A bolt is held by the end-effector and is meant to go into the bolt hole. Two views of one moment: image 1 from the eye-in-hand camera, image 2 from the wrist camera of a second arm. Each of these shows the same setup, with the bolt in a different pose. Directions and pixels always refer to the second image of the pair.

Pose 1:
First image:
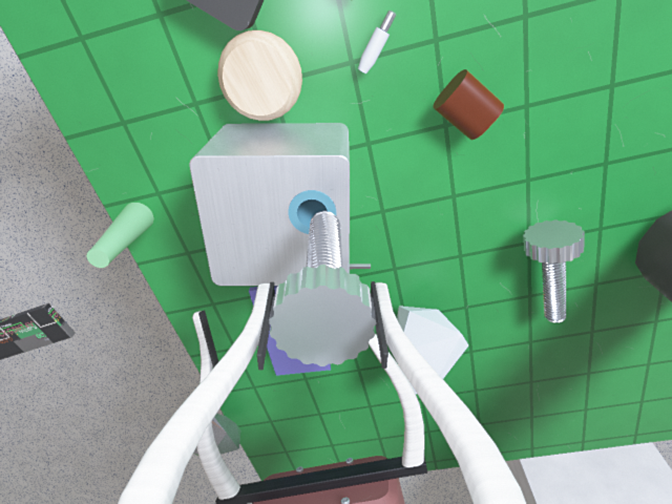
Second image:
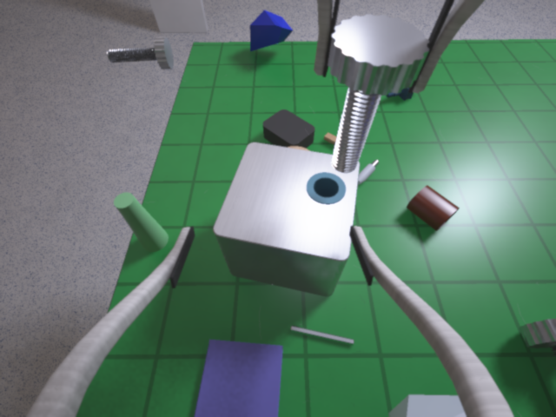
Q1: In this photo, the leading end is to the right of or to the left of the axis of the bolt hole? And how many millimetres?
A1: 7.9 mm right
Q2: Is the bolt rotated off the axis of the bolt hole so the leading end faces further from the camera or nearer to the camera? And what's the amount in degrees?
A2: 2° further
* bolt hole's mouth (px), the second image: (326, 187)
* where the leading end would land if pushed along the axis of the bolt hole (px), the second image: (338, 185)

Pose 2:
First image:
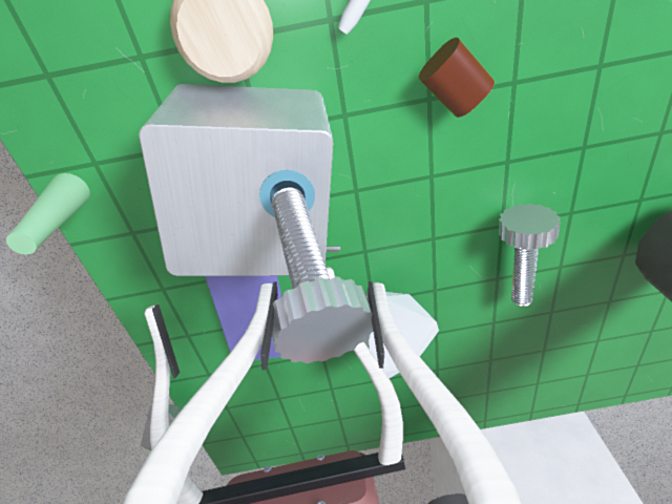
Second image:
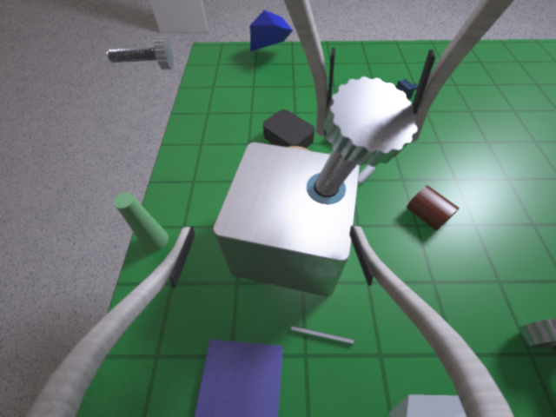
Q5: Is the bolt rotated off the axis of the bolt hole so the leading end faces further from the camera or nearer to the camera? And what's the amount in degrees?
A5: 12° further
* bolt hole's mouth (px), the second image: (326, 187)
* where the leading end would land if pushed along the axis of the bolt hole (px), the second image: (326, 187)

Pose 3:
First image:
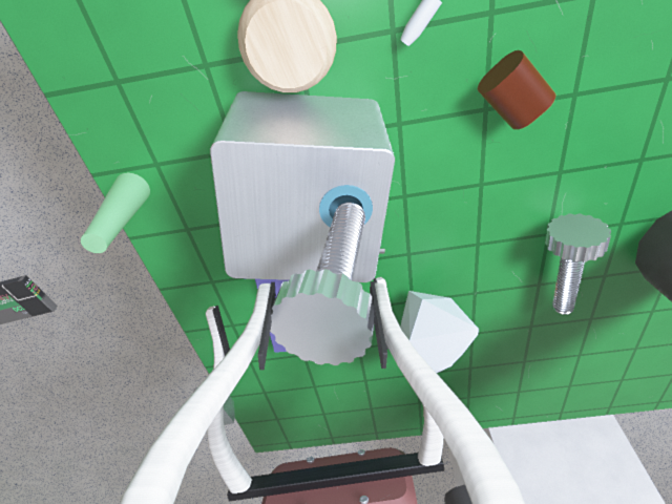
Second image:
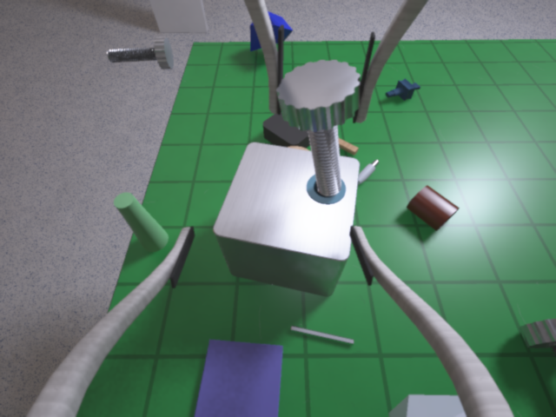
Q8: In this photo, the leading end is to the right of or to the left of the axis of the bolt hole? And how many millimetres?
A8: 2.2 mm right
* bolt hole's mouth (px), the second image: (326, 187)
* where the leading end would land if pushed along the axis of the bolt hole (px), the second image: (329, 189)

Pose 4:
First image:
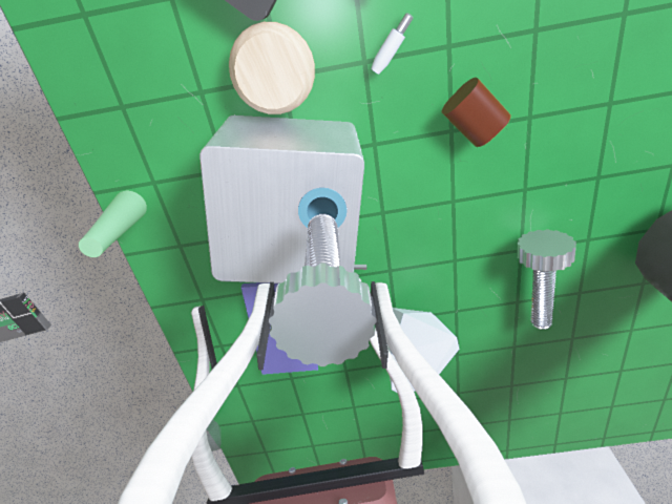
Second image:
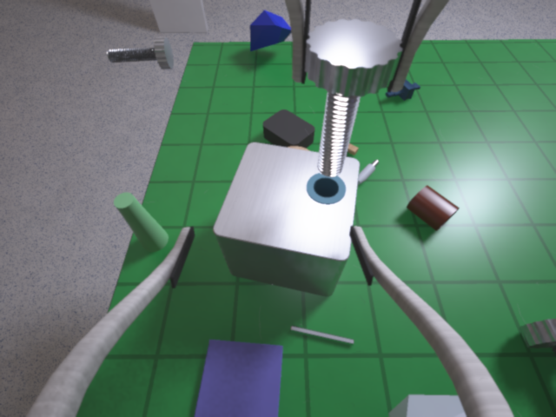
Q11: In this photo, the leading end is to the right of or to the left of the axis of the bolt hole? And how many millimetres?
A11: 0.0 mm
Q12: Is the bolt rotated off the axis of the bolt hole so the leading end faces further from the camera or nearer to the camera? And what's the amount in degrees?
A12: 0°
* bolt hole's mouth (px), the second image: (326, 187)
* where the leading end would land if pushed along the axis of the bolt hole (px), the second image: (326, 187)
